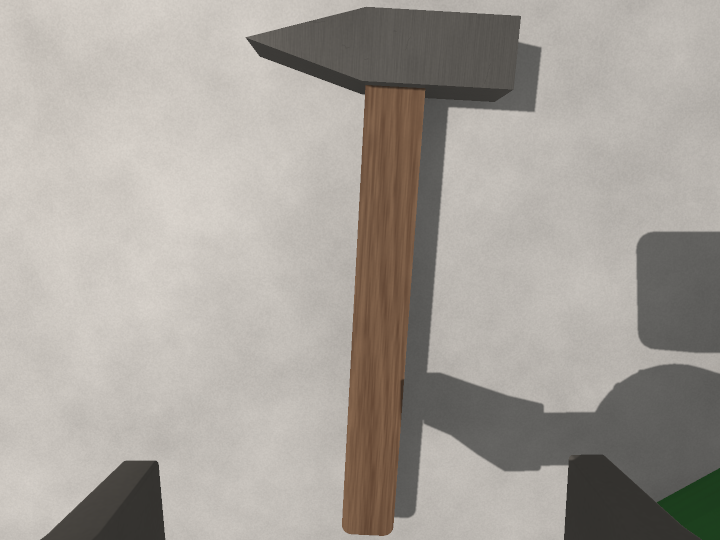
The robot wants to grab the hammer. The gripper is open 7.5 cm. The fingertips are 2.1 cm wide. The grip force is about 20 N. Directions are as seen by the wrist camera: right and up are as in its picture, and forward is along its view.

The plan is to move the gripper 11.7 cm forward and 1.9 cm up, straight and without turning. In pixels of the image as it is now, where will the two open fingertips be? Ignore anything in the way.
[274, 330] and [449, 328]

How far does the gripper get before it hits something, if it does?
About 10.8 cm
